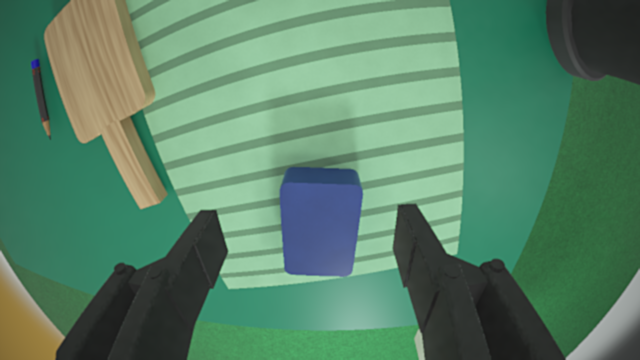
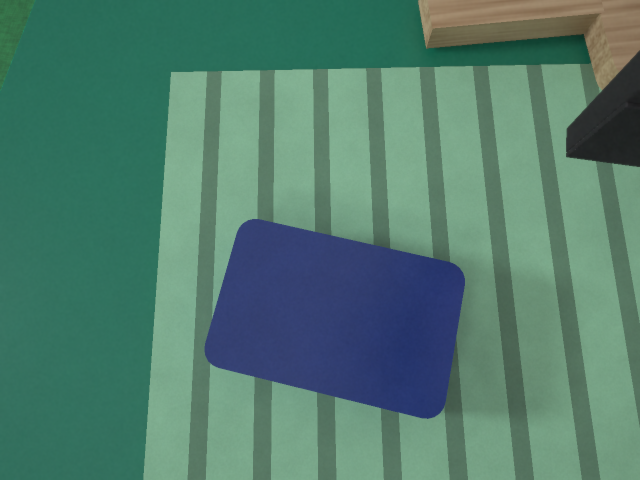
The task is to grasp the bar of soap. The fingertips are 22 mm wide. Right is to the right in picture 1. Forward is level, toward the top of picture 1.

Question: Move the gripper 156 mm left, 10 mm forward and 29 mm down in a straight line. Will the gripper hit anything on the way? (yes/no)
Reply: no
